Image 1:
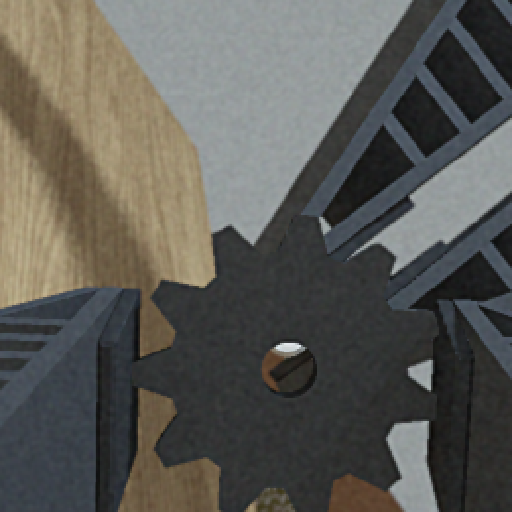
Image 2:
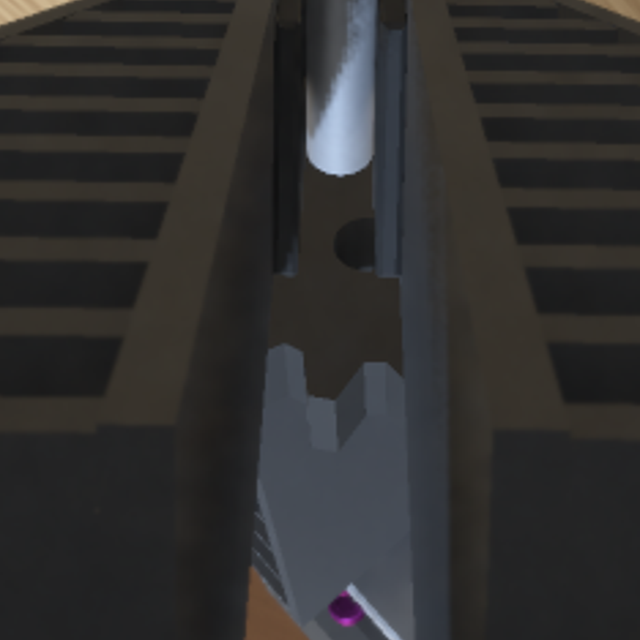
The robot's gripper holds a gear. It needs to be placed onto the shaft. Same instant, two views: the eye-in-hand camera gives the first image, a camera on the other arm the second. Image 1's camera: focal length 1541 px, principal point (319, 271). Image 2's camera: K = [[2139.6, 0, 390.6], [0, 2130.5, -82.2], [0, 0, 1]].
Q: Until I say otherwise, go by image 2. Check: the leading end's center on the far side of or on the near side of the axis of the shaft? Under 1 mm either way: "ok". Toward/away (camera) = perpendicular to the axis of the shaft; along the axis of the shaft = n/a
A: Far side
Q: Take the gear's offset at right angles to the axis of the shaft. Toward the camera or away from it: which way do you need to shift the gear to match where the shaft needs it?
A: Toward
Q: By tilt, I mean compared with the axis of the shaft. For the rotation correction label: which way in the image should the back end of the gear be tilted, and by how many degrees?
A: Left, 2°
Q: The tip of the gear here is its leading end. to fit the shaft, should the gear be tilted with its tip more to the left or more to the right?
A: right
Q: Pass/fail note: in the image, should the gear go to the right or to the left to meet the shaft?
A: To the left
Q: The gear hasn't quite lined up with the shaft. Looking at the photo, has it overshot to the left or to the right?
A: It has overshot to the right.
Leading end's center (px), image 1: (286, 365)
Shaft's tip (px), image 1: (287, 334)
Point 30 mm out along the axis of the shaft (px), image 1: (287, 342)
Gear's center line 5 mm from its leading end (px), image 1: (288, 368)
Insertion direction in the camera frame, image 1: [-0.02, 0.01, 1.00]
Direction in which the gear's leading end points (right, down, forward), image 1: [-0.06, 0.00, 1.00]
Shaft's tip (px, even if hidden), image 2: (340, 153)
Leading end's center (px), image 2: (366, 243)
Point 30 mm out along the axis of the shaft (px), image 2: (338, 370)
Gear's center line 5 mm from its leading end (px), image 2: (367, 280)
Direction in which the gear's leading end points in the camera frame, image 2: [-0.02, -0.72, -0.69]
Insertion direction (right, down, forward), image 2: [0.02, -0.71, -0.71]
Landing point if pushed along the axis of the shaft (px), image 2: (368, 135)
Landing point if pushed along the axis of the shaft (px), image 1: (286, 359)
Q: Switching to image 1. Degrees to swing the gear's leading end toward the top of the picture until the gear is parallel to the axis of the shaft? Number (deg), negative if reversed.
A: -1
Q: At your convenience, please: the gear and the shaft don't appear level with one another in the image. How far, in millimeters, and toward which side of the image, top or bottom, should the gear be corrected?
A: Toward the top, 2.8 mm
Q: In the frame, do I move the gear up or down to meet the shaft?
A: up
